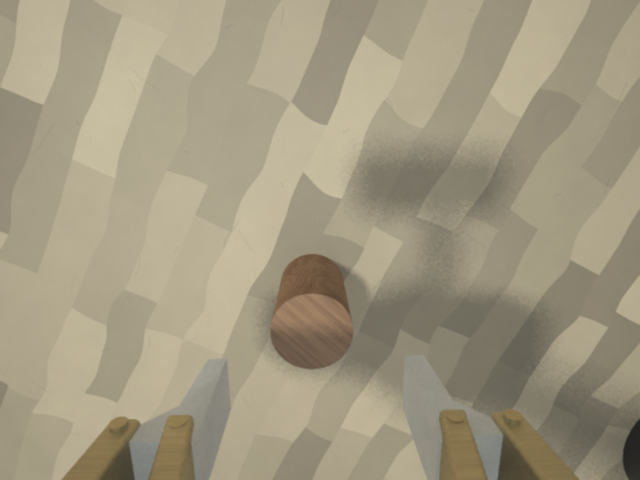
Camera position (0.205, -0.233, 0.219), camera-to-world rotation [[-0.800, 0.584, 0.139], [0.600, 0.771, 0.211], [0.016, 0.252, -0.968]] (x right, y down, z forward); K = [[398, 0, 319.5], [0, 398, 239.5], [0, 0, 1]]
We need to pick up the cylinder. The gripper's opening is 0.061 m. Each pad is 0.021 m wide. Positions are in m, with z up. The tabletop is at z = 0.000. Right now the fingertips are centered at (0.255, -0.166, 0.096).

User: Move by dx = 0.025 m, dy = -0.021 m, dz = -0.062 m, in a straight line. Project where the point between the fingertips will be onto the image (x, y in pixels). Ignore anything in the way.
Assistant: (249, 306)

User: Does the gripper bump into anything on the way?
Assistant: Yes.
